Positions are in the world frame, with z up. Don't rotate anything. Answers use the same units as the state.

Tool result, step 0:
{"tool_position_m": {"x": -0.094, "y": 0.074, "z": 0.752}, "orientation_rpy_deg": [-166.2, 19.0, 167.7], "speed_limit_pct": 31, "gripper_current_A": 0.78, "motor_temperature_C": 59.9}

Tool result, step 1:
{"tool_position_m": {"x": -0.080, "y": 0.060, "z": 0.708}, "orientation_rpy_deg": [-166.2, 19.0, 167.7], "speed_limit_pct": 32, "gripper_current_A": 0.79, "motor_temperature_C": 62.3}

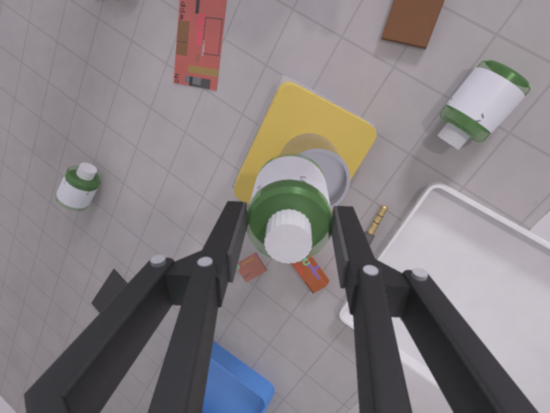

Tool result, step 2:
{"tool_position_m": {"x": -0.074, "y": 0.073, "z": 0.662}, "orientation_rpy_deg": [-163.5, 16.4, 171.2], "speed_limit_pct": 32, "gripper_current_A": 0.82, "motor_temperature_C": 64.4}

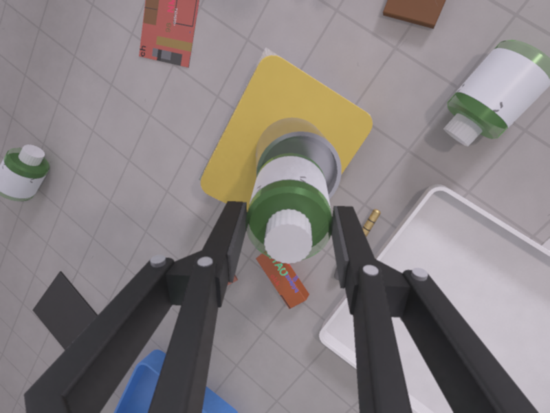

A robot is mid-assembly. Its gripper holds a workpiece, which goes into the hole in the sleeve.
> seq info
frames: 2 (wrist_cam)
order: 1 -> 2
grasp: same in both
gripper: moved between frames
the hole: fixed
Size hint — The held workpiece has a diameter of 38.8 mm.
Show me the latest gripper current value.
0.82 A

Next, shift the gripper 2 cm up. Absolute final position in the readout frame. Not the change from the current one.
{"x": -0.074, "y": 0.073, "z": 0.682}
